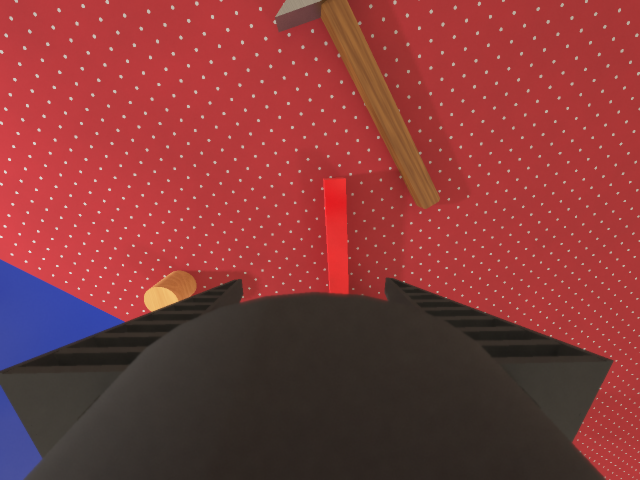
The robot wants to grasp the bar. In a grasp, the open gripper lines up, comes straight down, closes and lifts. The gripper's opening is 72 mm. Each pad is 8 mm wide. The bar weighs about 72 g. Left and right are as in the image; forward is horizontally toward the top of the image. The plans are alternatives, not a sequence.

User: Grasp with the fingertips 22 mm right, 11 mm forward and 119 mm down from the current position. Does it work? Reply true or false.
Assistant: true

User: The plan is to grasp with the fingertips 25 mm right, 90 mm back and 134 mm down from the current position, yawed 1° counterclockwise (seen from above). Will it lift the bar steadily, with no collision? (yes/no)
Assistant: yes

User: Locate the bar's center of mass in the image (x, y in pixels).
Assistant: (336, 247)

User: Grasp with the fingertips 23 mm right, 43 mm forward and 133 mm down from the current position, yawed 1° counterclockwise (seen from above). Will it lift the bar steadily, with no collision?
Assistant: Yes.

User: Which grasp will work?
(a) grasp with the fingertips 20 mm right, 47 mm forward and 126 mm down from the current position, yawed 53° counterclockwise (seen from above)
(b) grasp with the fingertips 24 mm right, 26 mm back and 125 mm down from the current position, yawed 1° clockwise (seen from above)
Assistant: (b)

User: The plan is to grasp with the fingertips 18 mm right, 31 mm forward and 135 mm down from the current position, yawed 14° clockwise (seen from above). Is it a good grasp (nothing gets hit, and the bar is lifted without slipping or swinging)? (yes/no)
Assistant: yes

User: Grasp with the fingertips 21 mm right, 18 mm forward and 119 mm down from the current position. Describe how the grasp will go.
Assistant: It's held firmly, and lifts cleanly.

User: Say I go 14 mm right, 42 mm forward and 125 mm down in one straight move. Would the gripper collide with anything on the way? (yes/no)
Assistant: no

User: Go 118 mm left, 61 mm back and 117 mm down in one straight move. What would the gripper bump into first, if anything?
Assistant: The cylinder
